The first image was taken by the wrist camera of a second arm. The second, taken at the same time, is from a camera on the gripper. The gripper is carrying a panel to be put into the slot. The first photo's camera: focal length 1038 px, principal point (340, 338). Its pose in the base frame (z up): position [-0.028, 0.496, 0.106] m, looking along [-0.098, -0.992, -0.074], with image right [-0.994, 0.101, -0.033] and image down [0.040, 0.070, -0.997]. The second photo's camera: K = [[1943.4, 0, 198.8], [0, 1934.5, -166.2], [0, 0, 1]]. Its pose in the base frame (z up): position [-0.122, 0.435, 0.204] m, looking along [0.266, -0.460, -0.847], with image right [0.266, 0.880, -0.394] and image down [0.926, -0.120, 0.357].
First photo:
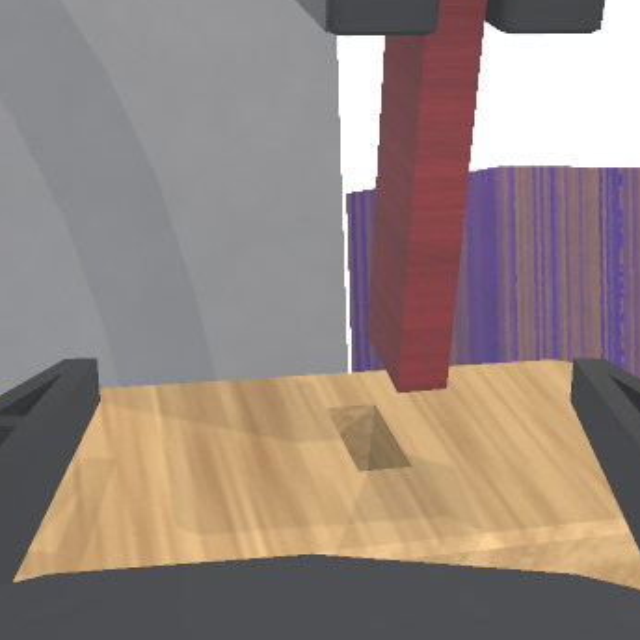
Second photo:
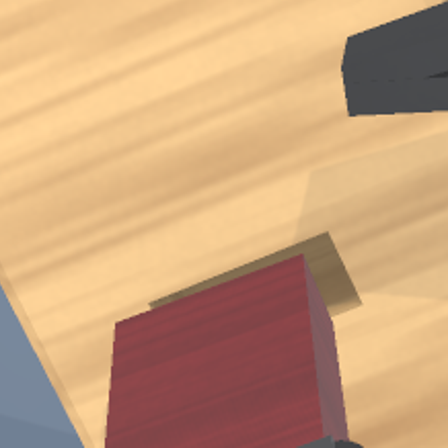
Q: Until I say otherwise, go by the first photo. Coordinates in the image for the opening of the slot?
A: (367, 436)
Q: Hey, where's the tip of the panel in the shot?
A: (405, 361)
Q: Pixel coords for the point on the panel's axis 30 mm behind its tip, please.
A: (423, 132)
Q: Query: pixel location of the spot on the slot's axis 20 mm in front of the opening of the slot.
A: (381, 295)
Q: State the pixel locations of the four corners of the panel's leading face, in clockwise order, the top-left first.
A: (366, 335), (411, 331), (446, 389), (397, 394)
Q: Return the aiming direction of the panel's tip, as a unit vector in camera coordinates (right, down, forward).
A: [-0.04, 0.88, 0.48]
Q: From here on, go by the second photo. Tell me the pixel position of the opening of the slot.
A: (255, 304)
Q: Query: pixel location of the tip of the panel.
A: (224, 321)
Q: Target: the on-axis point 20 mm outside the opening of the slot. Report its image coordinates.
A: (248, 433)
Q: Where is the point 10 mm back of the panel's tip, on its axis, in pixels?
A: (226, 391)
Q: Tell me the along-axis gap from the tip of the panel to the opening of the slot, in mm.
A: 10.5 mm
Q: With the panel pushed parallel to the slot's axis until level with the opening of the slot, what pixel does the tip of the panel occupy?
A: (229, 261)
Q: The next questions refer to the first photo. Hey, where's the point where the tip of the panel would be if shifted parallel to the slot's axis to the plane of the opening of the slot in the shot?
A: (396, 432)
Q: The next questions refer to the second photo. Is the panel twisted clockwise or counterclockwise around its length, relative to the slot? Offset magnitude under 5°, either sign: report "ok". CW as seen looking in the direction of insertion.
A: ok
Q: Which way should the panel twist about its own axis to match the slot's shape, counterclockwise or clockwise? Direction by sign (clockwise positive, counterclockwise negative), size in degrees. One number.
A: -3
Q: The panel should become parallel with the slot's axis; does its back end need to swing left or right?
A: Left
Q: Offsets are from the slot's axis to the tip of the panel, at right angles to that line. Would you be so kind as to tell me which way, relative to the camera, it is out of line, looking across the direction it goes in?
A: Toward the camera
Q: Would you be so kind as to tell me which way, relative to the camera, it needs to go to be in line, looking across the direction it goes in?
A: Away from the camera
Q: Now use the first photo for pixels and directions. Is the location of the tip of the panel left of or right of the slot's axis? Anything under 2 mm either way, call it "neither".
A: Right
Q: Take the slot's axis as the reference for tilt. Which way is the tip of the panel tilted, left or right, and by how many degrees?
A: Right, 2 degrees
